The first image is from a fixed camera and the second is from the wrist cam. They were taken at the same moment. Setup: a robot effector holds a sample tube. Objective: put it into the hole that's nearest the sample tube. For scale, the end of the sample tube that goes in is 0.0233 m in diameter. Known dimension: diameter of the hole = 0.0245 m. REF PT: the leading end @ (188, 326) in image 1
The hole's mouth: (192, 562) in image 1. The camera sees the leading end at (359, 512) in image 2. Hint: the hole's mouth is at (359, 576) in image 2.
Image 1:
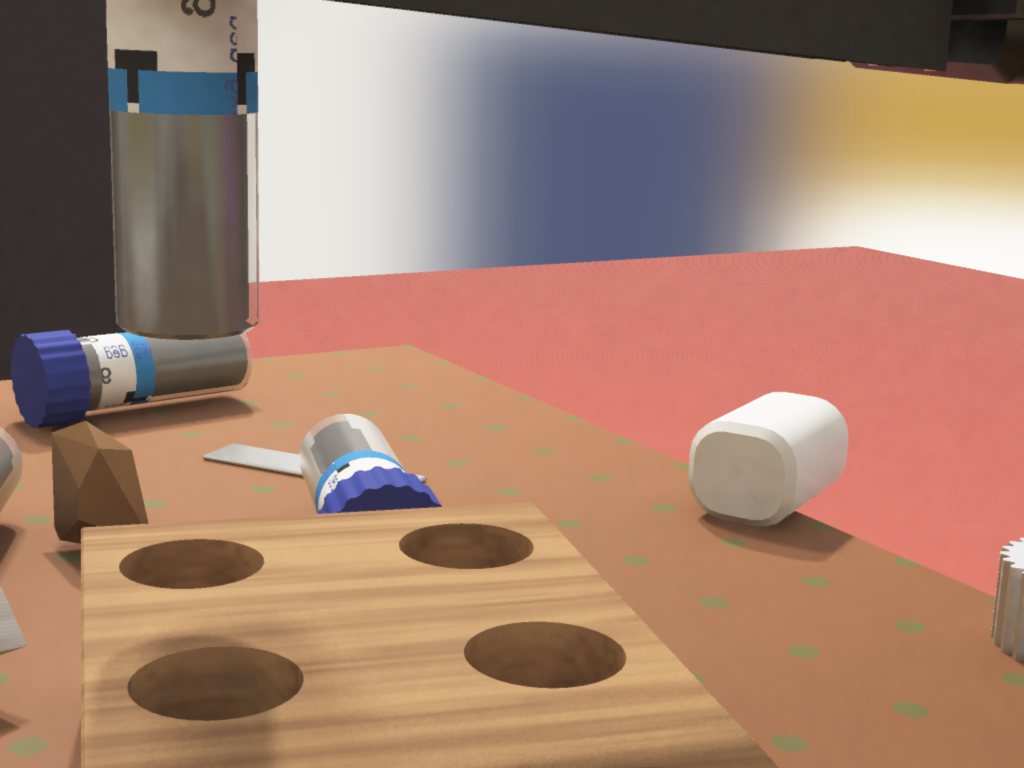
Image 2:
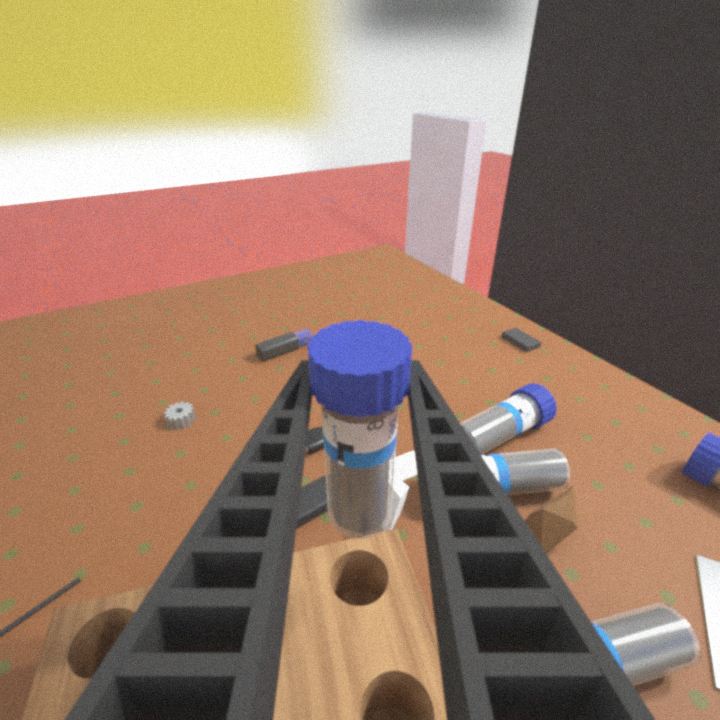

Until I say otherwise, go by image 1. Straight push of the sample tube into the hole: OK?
Yes. It's lined up and straight, so guide it straight in.
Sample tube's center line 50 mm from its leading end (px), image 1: (182, 16)
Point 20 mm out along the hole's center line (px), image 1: (190, 451)
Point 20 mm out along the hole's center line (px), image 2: (359, 547)
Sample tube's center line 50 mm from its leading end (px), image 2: (359, 406)
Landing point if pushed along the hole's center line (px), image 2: (359, 576)
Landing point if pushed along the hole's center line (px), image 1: (193, 562)
